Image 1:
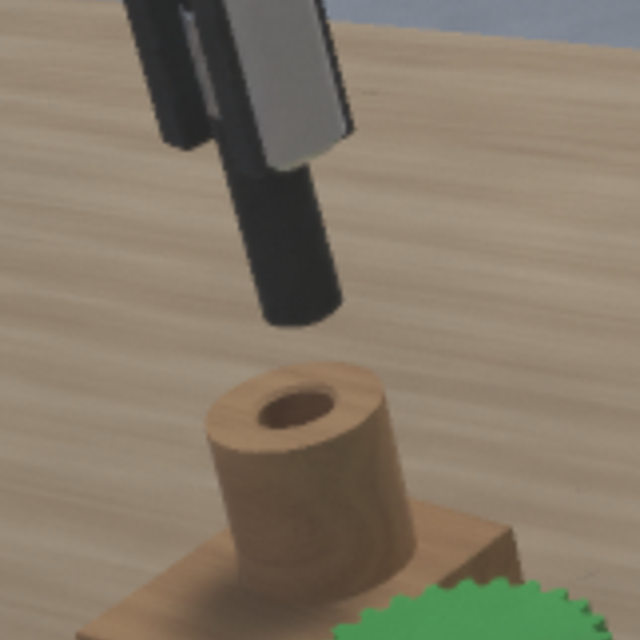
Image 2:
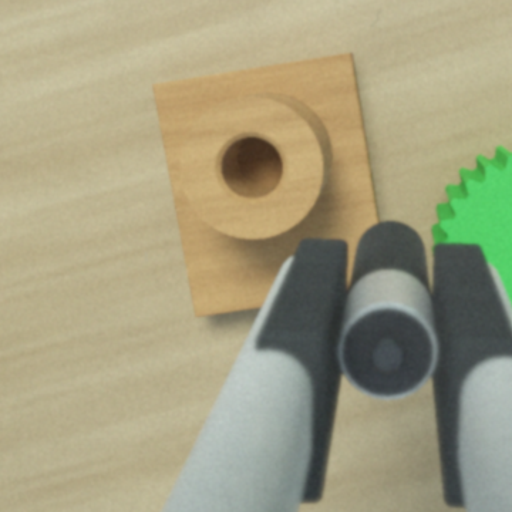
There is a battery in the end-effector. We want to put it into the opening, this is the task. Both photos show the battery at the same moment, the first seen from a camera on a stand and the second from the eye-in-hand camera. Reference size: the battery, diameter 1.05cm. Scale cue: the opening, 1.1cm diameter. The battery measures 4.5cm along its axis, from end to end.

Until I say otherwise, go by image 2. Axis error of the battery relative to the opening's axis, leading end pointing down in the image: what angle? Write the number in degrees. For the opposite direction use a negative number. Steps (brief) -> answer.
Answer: Leading end at [390, 254]
30 mm back along its center line: [388, 313]
If it were straight, that would be at [388, 304]
The difference has a component of 8.8 px down in the image
At about 8.3 px/mm, that's 8.8 / 8.3 = 1.1 mm
Its rear end leans asin(1.1 / 30) = 2° that way, so its leading end points up in the image
So: -2

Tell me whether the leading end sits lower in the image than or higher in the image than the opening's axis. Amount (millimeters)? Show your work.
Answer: Leading end at [390, 254], opening at [251, 168]
Gap along the axis ≈ 26.3 mm
Pushed straight in, it lands at [391, 225]
Its miss has a component of 56.9 px down in the image
Scale that way ≈ 5.63 px/mm
Offset = 56.9 / 5.63 = 10.1 mm
So: 10.1 mm lower

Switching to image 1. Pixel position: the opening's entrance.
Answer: [294, 405]

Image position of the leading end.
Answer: [304, 309]

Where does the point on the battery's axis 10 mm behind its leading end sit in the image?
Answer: [285, 241]

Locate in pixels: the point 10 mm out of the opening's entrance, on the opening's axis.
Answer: [279, 342]

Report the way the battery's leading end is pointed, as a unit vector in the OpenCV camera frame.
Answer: [0.20, 0.88, 0.43]

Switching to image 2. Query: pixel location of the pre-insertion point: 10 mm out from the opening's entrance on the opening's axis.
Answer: [242, 174]

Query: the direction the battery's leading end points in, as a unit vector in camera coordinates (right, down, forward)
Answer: [0.00, -0.14, 0.99]

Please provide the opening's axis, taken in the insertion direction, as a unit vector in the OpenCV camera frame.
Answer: [0.00, -0.11, 0.99]

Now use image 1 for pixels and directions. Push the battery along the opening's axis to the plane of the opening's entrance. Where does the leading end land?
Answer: [344, 487]
